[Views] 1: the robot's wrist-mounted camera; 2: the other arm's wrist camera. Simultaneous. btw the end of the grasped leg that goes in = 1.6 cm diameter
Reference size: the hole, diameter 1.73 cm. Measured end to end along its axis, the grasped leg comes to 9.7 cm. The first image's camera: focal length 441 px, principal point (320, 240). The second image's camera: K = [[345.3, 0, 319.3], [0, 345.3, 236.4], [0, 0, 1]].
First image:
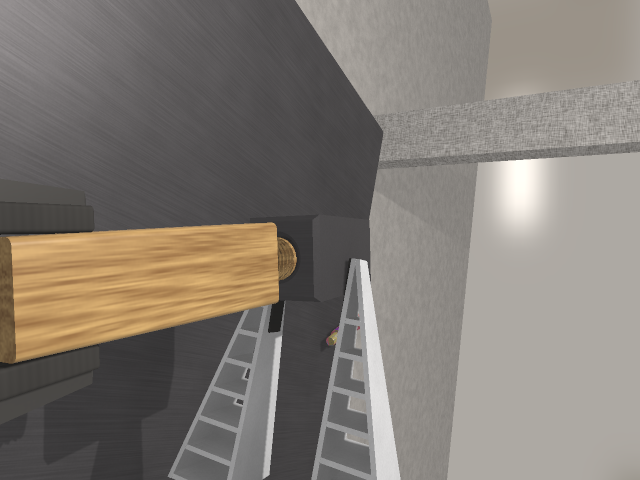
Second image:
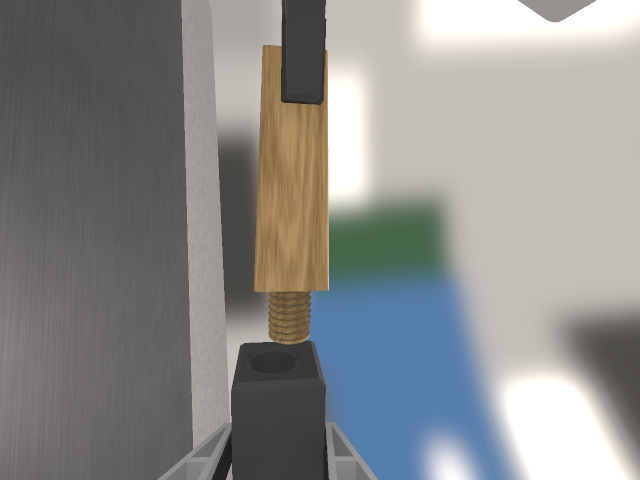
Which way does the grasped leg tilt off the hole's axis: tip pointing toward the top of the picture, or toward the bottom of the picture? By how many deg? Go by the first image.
1.4 deg up
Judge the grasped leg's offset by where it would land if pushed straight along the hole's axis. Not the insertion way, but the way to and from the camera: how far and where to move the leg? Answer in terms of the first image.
5.9 mm farther from the camera
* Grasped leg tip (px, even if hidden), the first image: (278, 258)
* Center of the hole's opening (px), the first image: (277, 257)
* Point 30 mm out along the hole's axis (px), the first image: (229, 261)
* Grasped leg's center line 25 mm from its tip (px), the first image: (237, 263)
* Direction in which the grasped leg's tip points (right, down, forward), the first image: [0.42, -0.03, 0.91]
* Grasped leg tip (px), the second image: (289, 335)
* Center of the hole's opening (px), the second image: (273, 358)
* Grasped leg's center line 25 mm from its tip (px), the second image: (290, 271)
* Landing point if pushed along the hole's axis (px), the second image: (289, 357)
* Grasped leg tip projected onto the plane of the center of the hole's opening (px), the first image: (290, 257)
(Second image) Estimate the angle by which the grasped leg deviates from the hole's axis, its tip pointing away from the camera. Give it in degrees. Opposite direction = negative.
1.4
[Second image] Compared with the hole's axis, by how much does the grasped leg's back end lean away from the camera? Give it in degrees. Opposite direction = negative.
-1.4
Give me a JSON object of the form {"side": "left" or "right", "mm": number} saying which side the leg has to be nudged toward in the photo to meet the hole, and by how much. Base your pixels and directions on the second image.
{"side": "left", "mm": 5.9}
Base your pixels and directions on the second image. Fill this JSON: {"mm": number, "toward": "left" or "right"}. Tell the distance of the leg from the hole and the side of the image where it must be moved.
{"mm": 5.9, "toward": "left"}
